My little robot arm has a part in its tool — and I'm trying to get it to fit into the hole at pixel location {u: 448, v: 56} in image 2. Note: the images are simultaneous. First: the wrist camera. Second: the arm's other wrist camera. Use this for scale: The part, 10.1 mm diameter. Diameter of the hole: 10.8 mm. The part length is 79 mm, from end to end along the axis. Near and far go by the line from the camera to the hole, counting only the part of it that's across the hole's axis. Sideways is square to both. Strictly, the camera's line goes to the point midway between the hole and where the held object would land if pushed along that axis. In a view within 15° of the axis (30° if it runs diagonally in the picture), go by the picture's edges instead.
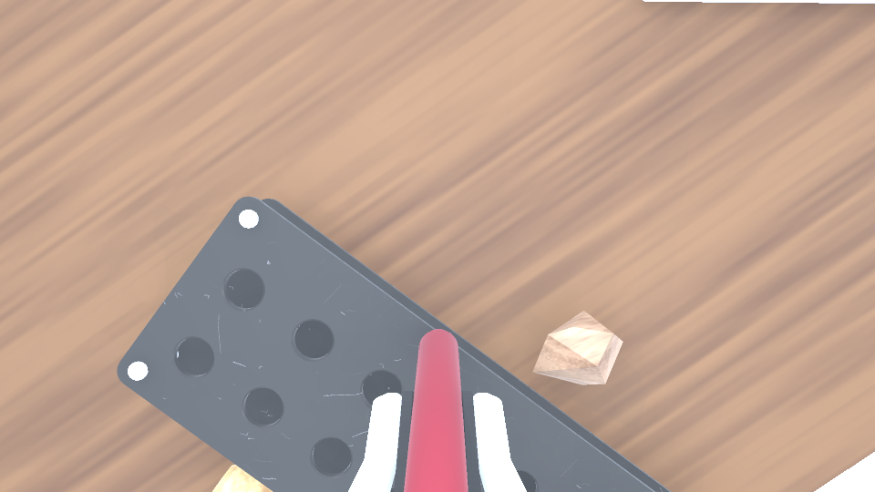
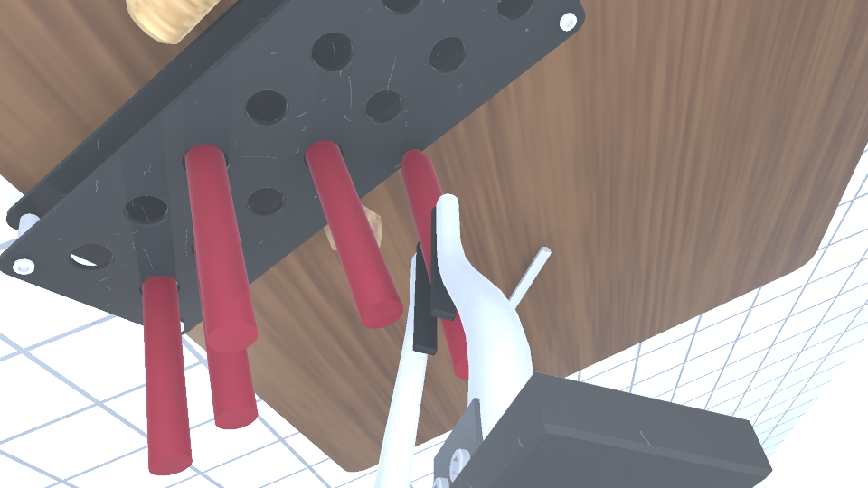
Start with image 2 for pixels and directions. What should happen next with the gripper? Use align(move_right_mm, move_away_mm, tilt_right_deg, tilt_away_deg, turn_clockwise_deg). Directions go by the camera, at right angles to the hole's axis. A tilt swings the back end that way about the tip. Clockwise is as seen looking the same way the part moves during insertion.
align(24.2, -23.7, 6, 7, 0)

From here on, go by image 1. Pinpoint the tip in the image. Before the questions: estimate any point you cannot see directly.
[438, 339]

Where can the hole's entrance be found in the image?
[312, 340]

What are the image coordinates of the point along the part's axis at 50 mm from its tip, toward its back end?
[437, 438]

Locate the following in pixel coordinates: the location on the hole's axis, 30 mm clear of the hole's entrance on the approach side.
[284, 369]

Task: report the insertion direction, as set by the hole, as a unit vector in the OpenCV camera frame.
[0.00, -0.05, 1.00]

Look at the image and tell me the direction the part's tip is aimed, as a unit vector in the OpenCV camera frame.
[0.01, -0.21, 0.98]

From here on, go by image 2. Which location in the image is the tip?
[413, 157]

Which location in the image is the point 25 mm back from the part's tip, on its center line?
[428, 208]

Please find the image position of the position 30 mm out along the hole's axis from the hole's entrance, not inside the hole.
[492, 116]

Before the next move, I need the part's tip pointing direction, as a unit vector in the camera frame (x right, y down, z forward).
[-0.20, -0.68, 0.71]

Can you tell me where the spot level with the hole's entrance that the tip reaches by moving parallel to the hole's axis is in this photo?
[412, 155]

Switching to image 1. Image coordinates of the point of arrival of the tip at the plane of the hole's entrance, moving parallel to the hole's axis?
[438, 338]
